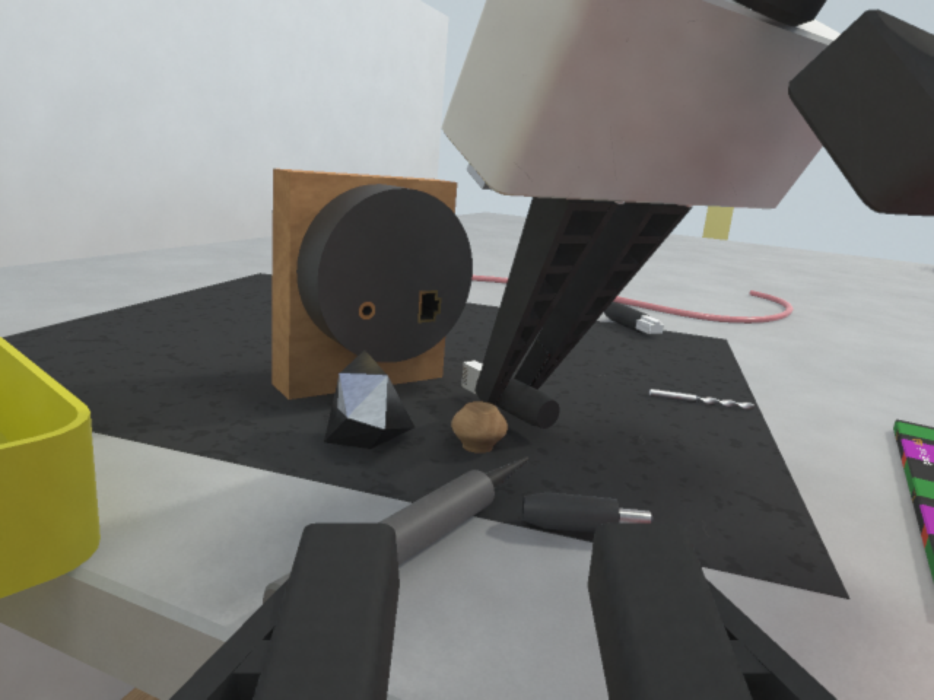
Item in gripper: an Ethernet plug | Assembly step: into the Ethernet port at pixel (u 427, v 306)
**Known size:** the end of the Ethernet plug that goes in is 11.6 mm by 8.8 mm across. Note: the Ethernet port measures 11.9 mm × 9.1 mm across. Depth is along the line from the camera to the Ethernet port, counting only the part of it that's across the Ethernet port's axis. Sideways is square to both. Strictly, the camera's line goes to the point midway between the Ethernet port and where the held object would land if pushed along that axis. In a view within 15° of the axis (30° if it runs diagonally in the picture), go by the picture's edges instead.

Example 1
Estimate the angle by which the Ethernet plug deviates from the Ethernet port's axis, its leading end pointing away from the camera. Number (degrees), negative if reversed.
0

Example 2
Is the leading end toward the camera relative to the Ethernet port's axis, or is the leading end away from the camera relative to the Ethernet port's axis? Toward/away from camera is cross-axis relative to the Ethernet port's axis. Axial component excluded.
Away

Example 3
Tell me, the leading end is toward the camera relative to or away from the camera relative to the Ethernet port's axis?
Away

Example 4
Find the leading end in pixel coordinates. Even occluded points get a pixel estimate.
(468, 373)

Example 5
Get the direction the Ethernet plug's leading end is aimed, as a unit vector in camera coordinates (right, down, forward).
[-0.58, -0.26, 0.77]

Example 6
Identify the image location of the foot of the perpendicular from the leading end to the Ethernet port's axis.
(434, 309)

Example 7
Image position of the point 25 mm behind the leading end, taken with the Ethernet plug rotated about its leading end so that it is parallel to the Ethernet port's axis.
(501, 391)

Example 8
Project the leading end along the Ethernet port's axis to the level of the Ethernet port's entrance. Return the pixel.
(461, 369)
